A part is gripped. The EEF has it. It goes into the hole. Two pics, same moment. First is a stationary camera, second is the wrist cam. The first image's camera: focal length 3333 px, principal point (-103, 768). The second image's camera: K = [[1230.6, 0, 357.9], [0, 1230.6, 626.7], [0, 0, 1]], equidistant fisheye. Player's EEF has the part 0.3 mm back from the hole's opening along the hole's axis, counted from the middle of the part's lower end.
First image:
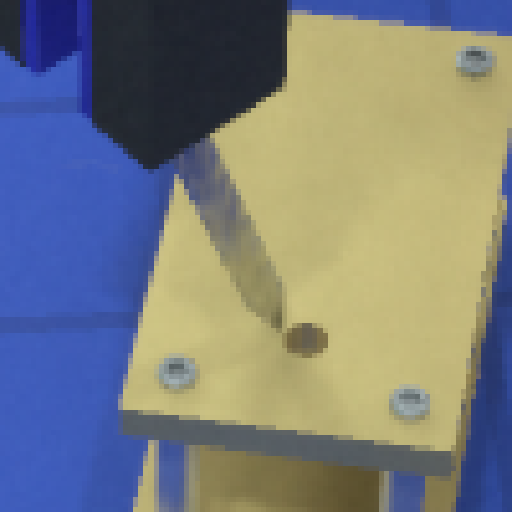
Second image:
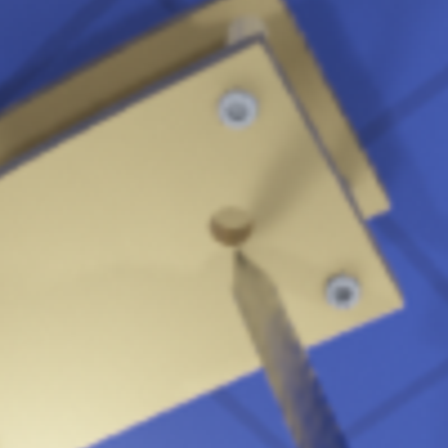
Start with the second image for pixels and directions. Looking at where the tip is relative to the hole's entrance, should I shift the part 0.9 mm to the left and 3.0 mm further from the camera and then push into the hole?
Not yet. That move goes the wrong way. Tilt the part's back end 17° to the left and 7° nearer to the camera, pivoting on its tip. Shift the part 0.9 mm to the left and 3.0 mm nearer to the camera. Then guide it straight in.
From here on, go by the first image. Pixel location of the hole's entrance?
(306, 340)
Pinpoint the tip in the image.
(280, 329)
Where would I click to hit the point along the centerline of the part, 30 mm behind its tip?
(205, 178)
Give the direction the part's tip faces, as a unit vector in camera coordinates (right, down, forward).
[0.36, 0.42, 0.84]
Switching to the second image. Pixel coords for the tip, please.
(236, 251)
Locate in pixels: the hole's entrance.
(231, 226)
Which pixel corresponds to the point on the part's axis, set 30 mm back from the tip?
(311, 423)
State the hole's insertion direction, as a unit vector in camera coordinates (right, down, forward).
[-0.04, -0.71, 0.70]
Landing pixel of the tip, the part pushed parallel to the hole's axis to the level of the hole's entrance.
(236, 250)
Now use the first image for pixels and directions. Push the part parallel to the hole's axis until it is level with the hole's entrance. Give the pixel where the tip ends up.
(280, 330)
